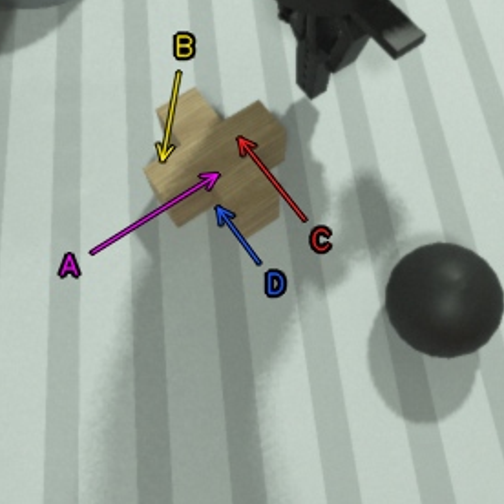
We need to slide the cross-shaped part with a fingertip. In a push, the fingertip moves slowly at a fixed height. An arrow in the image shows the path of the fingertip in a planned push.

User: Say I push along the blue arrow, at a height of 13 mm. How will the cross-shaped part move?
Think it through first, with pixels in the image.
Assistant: The push goes from (258, 262) to (218, 208).
In the image, it goes mostly up.
The center of mass is at (218, 164).
The push's line passes left of the center of mass.
Pushing up, left of the center of mass, turns it clockwise.
Answer: It slides, and turns clockwise by about 10° (seen from above).
